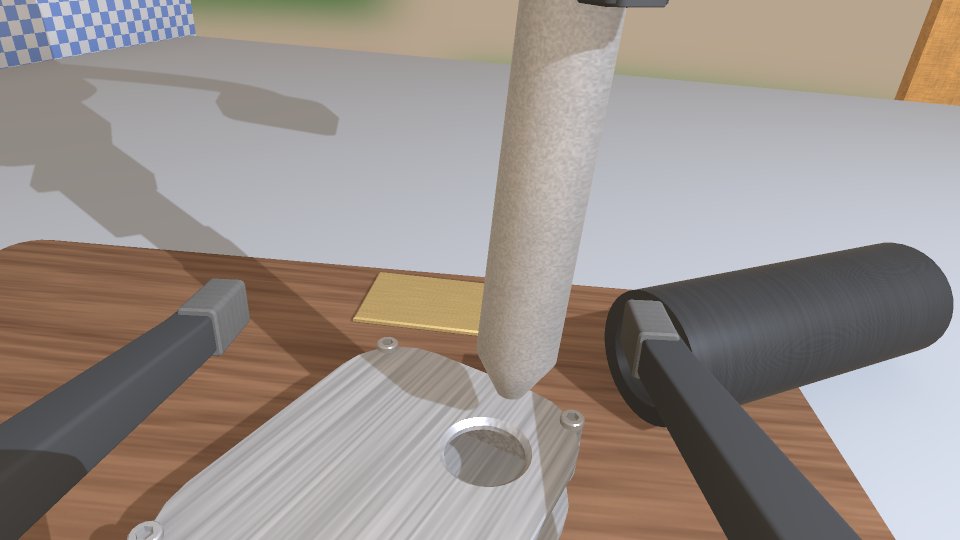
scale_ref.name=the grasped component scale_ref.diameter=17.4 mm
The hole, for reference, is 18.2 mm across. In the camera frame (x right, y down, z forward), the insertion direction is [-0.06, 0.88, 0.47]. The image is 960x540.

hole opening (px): x=485, y=449
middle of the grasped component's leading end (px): x=510, y=390
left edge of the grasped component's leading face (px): x=496, y=388
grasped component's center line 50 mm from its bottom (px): x=545, y=174
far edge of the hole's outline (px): x=488, y=421
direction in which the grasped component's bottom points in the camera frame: [-0.10, 0.89, 0.45]
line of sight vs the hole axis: 45°
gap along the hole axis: 12 mm
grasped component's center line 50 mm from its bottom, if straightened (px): x=533, y=175
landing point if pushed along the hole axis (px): x=506, y=430
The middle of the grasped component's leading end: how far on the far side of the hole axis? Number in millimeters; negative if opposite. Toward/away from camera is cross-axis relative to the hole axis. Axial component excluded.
7
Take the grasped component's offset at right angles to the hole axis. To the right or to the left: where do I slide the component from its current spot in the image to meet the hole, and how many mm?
To the left, 4 mm
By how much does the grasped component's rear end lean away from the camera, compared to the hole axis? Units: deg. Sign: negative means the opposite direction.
2
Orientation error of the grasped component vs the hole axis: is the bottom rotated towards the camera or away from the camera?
towards
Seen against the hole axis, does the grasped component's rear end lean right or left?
right
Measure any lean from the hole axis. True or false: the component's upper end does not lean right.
false
